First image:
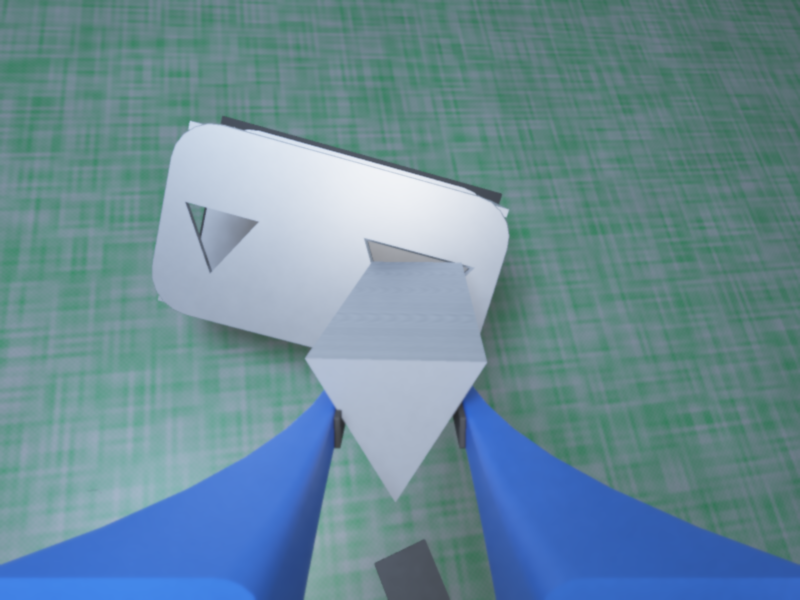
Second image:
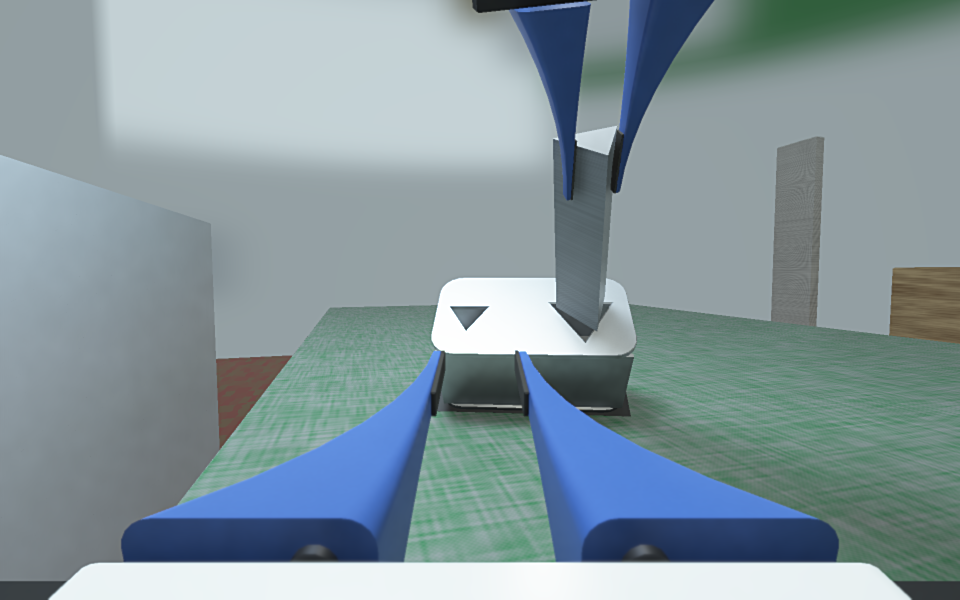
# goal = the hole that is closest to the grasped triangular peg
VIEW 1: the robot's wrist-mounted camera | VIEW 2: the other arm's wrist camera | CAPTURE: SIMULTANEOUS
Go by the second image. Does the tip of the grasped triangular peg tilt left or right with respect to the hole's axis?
Right
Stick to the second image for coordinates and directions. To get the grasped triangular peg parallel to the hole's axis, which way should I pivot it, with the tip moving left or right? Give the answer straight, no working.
Left
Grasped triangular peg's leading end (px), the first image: [416, 287]
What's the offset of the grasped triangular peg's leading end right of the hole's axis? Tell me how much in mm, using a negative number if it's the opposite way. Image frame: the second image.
+2.2
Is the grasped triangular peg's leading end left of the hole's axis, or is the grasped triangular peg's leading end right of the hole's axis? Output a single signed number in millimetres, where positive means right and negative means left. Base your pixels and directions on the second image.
+2.2
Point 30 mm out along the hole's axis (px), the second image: [585, 279]
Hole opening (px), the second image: [582, 314]
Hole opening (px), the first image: [410, 284]
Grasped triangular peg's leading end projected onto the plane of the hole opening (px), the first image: [416, 285]
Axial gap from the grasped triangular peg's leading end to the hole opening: 3.3 mm
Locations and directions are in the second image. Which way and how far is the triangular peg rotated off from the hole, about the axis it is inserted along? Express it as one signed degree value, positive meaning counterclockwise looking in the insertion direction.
+15°
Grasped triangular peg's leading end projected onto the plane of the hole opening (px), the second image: [585, 314]
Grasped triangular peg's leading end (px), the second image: [585, 311]
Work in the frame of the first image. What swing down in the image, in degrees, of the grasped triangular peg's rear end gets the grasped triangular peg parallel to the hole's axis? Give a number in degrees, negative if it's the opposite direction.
+1
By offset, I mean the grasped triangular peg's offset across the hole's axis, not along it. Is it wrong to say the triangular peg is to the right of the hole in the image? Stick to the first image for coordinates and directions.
No
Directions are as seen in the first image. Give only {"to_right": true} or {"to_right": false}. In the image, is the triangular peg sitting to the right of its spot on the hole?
{"to_right": true}
